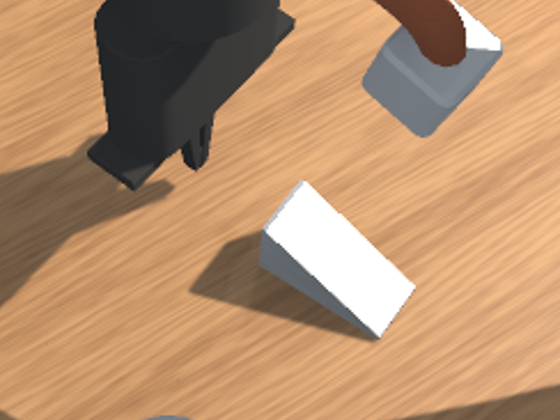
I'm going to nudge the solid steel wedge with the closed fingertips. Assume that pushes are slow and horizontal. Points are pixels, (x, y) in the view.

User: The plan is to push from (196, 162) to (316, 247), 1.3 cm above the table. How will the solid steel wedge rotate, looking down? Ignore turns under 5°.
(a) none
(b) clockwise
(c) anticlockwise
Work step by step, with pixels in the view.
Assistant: In the view, it goes mostly right.
The center of mass is at (322, 255).
The push's line passes through the center of mass.
Pushing right, through the center of mass, slides it with almost no turn.
Answer: a
